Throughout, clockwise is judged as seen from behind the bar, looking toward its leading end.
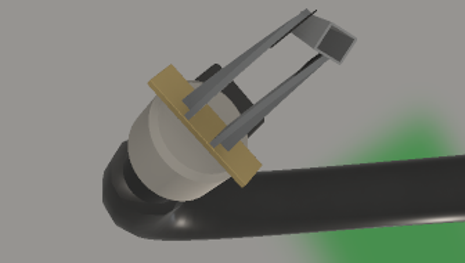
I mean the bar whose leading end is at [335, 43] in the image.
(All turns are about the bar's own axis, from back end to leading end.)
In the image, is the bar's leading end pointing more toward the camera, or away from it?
Toward
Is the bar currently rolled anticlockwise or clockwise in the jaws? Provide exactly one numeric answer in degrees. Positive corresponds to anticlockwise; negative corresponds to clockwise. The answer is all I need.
-19
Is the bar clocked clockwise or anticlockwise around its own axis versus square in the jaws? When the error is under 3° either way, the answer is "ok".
Clockwise
